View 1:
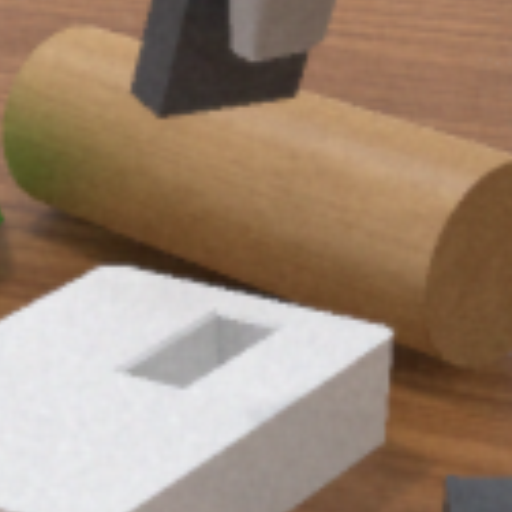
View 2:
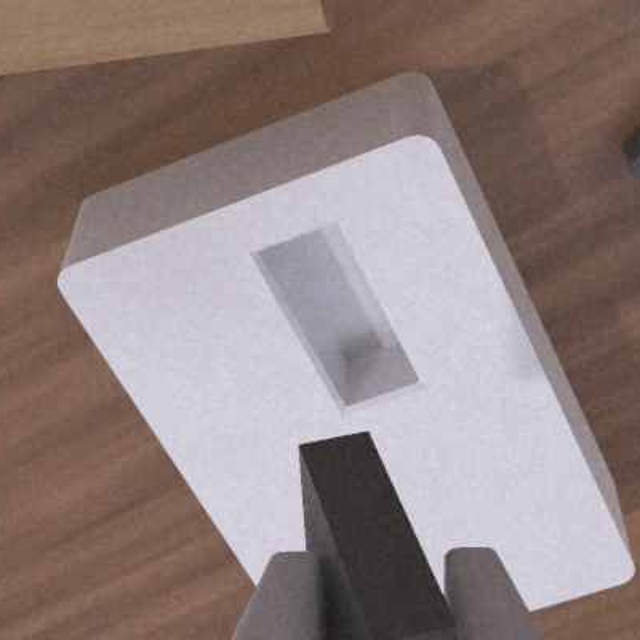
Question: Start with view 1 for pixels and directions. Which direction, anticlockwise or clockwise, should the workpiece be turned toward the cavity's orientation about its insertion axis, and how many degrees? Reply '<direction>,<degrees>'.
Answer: anticlockwise,21.7

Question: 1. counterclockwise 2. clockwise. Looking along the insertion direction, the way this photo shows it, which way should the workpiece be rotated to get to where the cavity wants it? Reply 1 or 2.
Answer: 1

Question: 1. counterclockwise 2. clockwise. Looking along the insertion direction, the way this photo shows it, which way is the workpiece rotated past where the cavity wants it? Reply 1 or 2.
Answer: 2

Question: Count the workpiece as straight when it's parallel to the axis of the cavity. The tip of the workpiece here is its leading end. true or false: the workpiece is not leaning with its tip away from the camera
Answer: false

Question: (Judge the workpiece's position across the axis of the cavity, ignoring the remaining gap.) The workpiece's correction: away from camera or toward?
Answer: Toward the camera.

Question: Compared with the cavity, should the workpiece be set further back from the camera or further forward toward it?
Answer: Further forward

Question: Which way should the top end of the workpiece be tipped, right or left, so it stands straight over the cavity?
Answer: It should be tipped left.

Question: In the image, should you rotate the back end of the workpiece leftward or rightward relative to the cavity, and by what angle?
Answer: Leftward, 11.8°
